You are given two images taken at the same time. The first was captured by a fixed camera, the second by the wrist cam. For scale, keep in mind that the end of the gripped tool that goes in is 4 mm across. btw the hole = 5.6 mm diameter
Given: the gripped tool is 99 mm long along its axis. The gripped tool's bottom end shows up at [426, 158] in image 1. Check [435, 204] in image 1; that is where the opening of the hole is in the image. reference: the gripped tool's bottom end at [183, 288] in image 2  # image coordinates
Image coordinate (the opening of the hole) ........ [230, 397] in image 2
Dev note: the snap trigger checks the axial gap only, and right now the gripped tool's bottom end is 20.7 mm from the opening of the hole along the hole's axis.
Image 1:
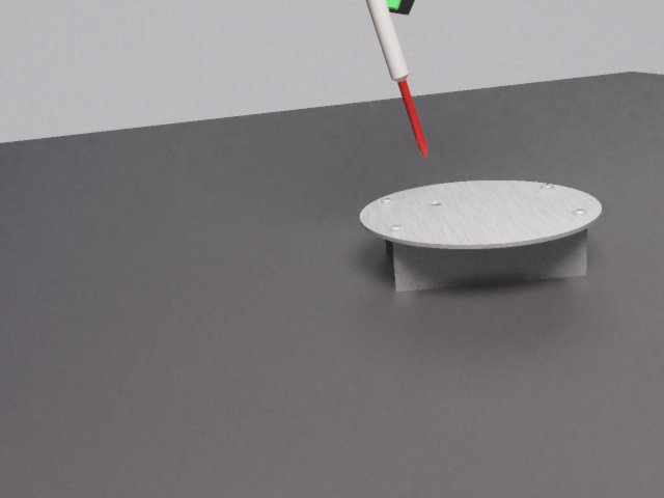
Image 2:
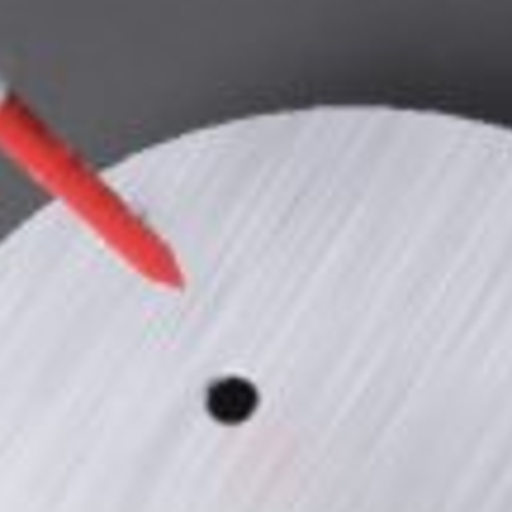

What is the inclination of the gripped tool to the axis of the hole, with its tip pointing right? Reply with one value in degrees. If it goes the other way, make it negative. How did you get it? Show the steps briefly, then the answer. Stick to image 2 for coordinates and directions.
Tip at [183, 288]
30 mm back along its center line: [26, 136]
If it were straight, that would be at [96, 163]
The difference has a component of 72.6 px left
At about 11.43 px/mm, that's 72.6 / 11.43 = 6.4 mm
Its top leans asin(6.4 / 30) = 12° that way, so its tip points right
=> 12
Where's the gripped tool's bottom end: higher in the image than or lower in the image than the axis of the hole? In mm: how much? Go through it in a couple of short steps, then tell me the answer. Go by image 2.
Tip at [183, 288], hole at [230, 397]
Gap along the axis ≈ 20.7 mm
Pushed straight in, it lands at [230, 355]
Its miss has a component of 41.7 px up in the image
Scale that way ≈ 8.97 px/mm
Offset = 41.7 / 8.97 = 4.6 mm
=> 4.6 mm higher
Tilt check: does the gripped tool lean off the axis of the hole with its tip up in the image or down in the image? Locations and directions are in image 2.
down
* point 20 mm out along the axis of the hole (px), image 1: [433, 161]
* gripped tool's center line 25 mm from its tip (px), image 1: [409, 106]
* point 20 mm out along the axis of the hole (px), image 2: [184, 336]
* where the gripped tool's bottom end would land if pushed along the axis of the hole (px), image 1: [428, 202]
